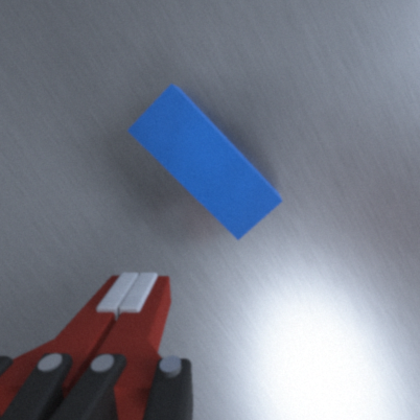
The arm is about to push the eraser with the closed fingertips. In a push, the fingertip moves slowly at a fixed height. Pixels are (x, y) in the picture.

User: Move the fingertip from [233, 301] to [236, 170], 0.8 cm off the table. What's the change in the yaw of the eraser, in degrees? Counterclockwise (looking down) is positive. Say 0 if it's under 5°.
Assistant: 28

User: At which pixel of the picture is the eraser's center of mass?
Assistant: [208, 164]

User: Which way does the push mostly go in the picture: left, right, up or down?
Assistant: up
